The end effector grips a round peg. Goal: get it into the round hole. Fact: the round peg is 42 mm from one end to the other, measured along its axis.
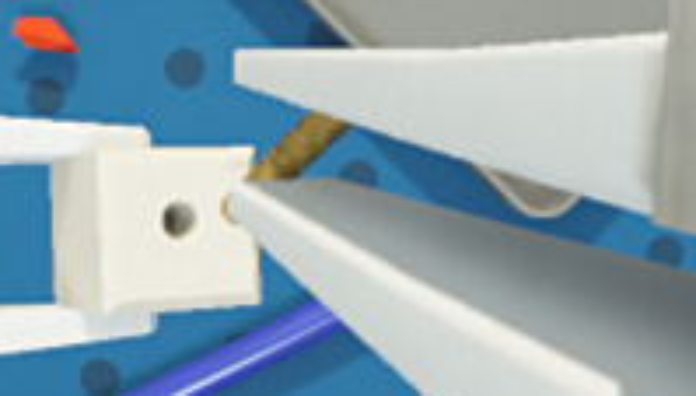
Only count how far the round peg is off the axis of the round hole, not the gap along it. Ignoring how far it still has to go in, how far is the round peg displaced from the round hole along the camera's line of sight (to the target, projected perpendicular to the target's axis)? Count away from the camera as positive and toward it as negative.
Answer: +4.7 mm

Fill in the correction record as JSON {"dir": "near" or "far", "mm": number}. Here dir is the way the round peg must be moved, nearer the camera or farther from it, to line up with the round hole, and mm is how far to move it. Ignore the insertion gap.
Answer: {"dir": "near", "mm": 4.7}

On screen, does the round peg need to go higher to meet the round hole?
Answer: No

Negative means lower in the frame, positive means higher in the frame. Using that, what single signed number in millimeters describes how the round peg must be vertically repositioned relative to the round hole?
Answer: -1.2 mm

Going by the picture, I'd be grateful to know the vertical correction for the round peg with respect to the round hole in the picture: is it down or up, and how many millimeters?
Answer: Down, 1.2 mm

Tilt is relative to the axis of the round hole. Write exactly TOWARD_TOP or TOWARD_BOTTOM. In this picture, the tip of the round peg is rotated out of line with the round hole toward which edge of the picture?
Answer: TOWARD_BOTTOM
